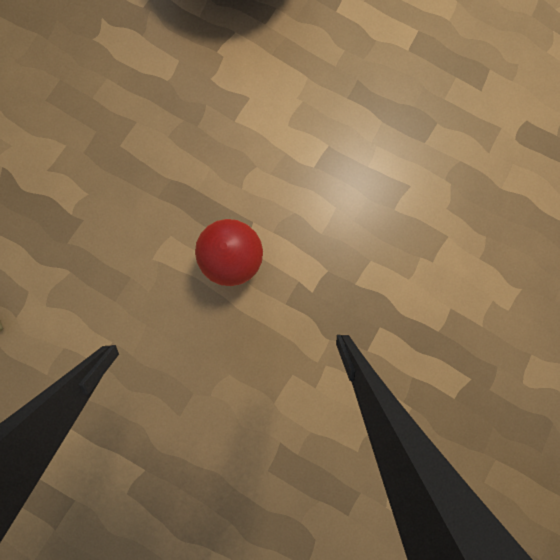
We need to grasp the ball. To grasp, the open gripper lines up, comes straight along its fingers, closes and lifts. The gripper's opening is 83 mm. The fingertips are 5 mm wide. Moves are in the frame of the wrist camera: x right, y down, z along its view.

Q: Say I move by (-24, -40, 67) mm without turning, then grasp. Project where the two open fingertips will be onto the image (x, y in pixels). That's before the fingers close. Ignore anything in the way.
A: (147, 258) and (276, 254)

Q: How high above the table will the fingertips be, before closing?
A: 22 mm

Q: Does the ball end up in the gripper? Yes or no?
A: Yes

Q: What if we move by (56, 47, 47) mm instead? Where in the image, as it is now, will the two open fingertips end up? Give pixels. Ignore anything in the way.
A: (271, 410) and (416, 402)

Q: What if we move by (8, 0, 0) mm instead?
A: (138, 349) and (356, 339)

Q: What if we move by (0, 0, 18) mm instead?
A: (143, 338) and (327, 330)

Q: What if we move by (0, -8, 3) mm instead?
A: (122, 326) and (335, 317)
